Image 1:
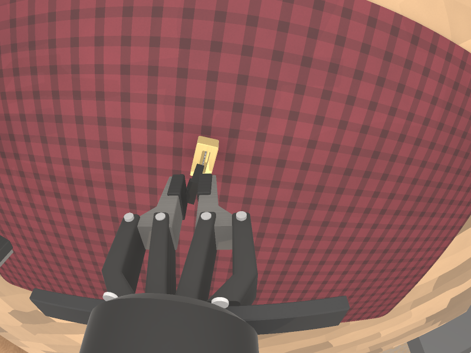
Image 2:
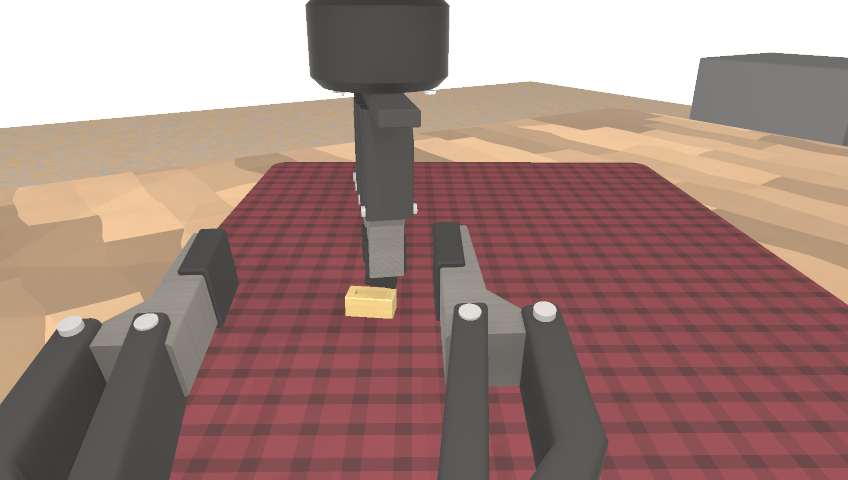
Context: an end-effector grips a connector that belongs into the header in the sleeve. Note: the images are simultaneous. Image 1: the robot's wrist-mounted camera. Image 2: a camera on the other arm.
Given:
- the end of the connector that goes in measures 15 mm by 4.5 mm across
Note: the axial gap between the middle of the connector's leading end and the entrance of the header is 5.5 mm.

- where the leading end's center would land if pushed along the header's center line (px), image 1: (199, 168)
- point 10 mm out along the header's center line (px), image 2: (370, 274)
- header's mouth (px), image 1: (203, 162)
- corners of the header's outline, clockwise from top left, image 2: (356, 289), (387, 291), (385, 295), (354, 294)
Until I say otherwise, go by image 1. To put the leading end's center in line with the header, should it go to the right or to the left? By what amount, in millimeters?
2 mm right
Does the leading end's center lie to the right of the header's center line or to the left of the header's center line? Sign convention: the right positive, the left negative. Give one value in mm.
-2
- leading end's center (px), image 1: (198, 173)
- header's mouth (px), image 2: (370, 292)
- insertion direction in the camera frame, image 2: [-0.01, 0.93, 0.37]
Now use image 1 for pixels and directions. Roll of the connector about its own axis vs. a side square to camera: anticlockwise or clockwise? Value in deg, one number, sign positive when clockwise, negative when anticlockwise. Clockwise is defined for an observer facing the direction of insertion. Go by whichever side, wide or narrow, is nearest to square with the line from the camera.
-3
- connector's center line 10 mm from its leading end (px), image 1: (194, 184)
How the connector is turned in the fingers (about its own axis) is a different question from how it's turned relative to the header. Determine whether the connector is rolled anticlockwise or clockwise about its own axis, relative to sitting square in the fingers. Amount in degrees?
17° clockwise
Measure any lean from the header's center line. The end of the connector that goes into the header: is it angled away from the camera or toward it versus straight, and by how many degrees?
Toward the camera, 6°
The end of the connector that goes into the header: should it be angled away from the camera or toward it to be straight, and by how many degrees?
Away from the camera, 6°
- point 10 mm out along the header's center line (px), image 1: (202, 171)
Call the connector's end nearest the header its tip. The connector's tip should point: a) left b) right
a
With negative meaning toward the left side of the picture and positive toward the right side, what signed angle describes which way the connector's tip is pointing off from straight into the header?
+6°
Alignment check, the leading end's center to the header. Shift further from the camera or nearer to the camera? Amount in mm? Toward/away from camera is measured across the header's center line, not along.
5 mm nearer
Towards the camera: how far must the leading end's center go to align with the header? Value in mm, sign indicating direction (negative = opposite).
5
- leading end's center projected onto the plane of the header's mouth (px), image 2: (380, 294)
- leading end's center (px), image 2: (380, 284)
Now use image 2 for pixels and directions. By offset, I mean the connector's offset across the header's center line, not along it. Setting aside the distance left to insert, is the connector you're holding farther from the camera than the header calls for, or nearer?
Nearer
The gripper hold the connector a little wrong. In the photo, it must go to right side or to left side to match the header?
Left side
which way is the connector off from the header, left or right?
right
